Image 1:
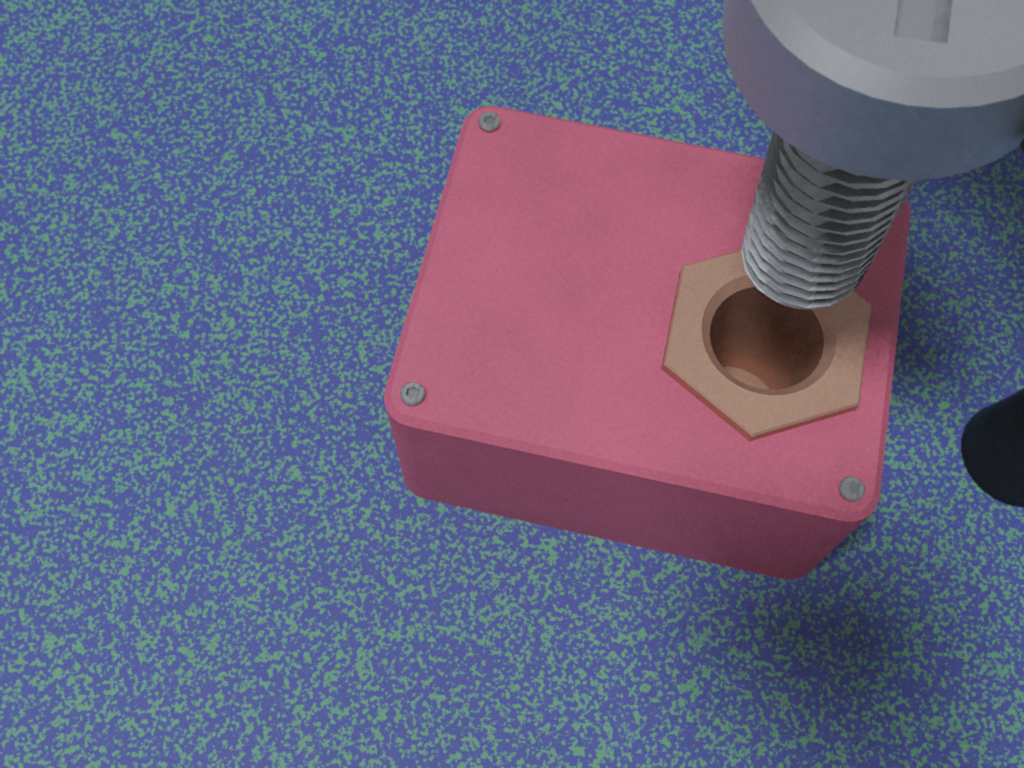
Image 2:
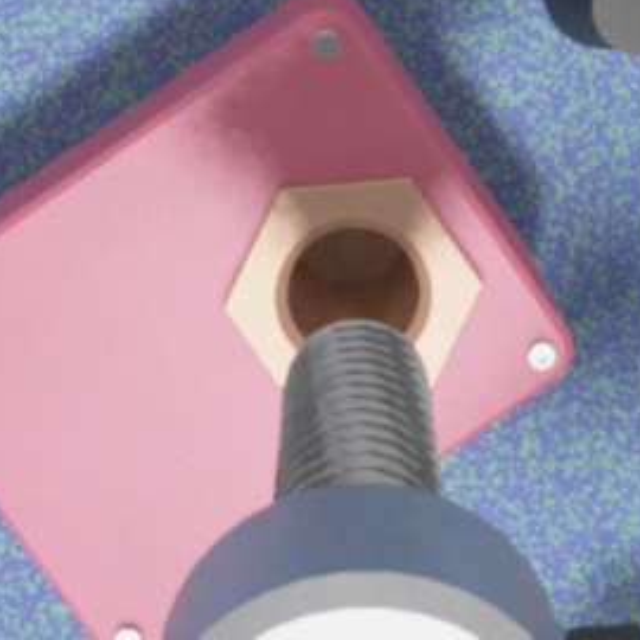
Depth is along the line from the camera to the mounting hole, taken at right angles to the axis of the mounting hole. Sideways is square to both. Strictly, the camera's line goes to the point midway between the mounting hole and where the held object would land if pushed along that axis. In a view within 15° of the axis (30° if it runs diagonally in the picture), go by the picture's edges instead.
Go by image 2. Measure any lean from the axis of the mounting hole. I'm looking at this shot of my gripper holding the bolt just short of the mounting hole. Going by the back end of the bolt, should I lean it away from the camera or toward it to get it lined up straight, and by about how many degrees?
Toward the camera, 5°

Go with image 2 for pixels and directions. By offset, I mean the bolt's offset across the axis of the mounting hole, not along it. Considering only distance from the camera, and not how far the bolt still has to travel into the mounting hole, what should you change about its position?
Move it closer to the camera

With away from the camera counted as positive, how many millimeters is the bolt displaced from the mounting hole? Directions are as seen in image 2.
1.8 mm

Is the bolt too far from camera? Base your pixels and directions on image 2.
Yes
